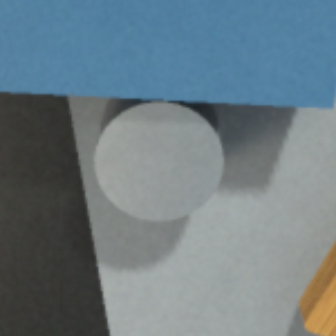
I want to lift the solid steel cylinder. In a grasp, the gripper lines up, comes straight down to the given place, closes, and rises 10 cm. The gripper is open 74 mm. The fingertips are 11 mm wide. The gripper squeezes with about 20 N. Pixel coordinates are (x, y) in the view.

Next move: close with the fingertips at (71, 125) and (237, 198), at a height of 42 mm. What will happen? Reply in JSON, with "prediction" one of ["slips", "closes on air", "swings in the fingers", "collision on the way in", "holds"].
{"prediction": "closes on air"}
